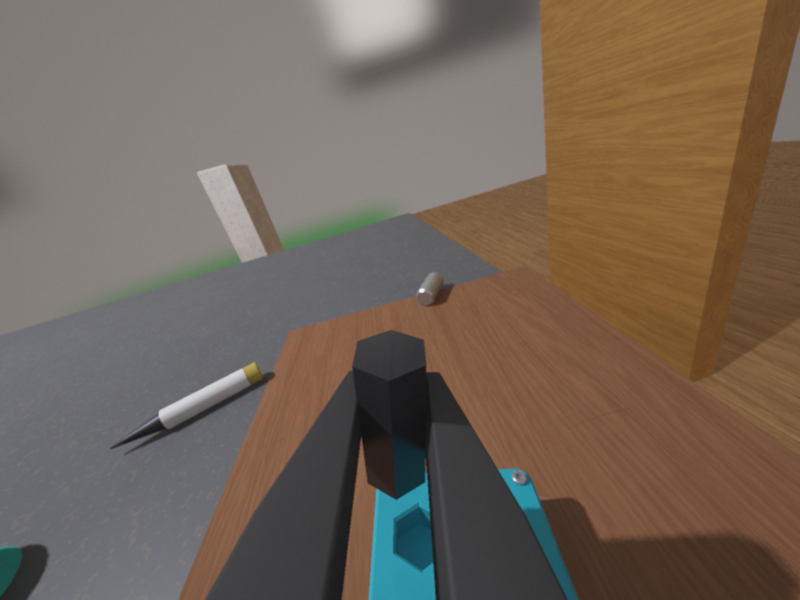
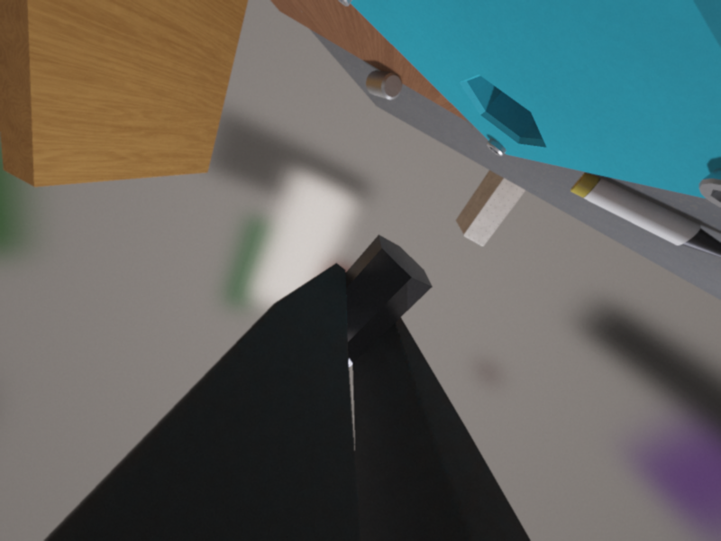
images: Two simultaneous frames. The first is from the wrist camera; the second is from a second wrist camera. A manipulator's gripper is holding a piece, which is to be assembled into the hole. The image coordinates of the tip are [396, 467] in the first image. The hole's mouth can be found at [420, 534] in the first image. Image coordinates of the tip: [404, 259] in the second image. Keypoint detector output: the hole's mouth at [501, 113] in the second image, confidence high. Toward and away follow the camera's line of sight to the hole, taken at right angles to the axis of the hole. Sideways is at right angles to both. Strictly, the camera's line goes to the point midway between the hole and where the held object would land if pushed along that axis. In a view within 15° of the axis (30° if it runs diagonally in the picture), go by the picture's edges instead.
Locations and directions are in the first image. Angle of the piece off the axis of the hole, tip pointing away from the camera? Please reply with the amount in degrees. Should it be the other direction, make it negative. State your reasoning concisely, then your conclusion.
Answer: Tip at [396, 467]
30 mm back along its center line: [392, 395]
If it were straight, that would be at [389, 393]
The difference has a component of 2.4 px towards the camera
At about 2.71 px/mm, that's 2.4 / 2.71 = 0.9 mm
Its tail end leans asin(0.9 / 30) = 2° that way, so its tip points away from the camera
Answer: +2
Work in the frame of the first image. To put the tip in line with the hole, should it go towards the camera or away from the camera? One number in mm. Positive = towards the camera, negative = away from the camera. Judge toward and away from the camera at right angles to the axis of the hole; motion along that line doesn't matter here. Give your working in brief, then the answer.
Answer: The first image: tip at [396, 467], hole at [420, 534]
The second image: tip at [404, 259], hole at [501, 113]
Let g be the gap along the axis, d the offset away from the first image's camera, and s the offset to the right in the first image
s ≈ -6.3 mm
In the first image it looks 16.7 mm out along the axis: 0.45 g + 0.89 d + 0.04 s = 16.7
In the second image it looks 36.3 mm out along the axis: 0.97 g + 0.25 d - 0.07 s = 36.3
Solving: g = 36.9 mm, d = 0.4 mm
Answer: +0.4
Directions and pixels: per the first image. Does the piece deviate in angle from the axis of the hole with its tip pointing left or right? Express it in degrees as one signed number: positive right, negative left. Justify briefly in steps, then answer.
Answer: Tip at [396, 467]
30 mm back along its center line: [392, 395]
If it were straight, that would be at [389, 393]
The difference has a component of 2.9 px right
At about 3.8 px/mm, that's 2.9 / 3.8 = 0.8 mm
Its tail end leans asin(0.8 / 30) = 2° that way, so its tip points left
Answer: -2
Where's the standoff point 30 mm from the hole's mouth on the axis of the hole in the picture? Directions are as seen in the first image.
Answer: [417, 481]
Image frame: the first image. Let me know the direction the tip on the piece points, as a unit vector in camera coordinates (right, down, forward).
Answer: [0.03, 0.88, 0.47]
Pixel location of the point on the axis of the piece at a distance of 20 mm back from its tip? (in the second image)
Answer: [357, 310]
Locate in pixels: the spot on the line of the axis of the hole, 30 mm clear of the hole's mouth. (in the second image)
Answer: [404, 225]
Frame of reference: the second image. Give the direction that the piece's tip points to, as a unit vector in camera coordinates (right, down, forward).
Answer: [0.63, -0.70, -0.34]
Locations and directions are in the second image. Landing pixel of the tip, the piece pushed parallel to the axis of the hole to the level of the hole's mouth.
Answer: [520, 134]
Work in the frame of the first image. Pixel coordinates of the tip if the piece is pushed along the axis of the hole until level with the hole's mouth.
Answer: [403, 534]
